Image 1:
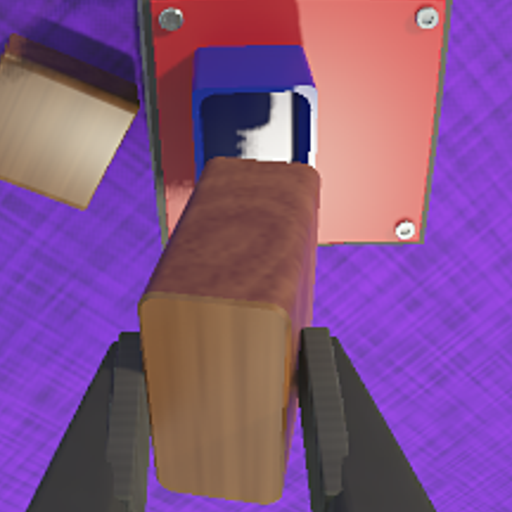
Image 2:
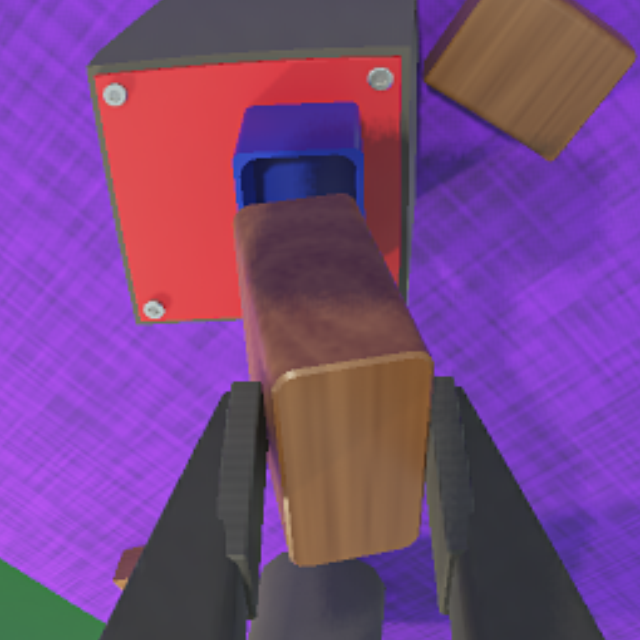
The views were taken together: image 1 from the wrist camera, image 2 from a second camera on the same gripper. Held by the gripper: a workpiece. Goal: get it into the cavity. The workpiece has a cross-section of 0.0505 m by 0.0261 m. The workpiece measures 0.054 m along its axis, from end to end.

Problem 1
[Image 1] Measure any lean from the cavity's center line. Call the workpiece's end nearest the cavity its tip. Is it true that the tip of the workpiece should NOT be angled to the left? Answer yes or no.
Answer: no

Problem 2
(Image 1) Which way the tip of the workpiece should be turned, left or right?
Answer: It should be turned to the left.

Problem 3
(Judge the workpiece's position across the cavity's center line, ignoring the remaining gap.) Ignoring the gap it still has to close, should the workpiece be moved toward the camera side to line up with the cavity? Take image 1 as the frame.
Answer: Yes

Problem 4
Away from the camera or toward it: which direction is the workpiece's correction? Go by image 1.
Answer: Toward the camera.

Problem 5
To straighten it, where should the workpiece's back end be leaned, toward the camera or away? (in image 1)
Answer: It should be leaned away from the camera.

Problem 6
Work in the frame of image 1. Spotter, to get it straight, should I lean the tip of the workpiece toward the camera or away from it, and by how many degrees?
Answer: Toward the camera, 3°

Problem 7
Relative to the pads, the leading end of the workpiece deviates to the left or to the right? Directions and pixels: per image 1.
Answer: right

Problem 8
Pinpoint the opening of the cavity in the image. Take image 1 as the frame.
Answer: (255, 184)

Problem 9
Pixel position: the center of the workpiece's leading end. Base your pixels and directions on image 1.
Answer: (261, 255)

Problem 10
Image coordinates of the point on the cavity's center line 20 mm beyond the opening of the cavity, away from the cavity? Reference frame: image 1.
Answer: (259, 225)

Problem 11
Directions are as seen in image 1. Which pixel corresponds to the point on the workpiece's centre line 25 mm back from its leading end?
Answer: (242, 318)

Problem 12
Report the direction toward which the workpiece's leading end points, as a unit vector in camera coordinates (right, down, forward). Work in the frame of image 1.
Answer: [0.19, -0.63, 0.76]

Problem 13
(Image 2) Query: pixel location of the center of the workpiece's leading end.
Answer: (299, 297)

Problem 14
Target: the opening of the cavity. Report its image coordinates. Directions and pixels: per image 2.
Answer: (303, 250)

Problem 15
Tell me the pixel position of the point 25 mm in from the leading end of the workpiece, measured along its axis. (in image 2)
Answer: (322, 368)

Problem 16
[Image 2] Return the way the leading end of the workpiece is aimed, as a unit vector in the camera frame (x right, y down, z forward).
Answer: [-0.23, -0.66, 0.71]

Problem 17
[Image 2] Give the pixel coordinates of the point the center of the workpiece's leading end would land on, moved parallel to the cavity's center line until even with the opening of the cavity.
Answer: (302, 236)

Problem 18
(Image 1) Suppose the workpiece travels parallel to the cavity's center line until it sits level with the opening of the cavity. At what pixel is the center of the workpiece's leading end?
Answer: (255, 198)
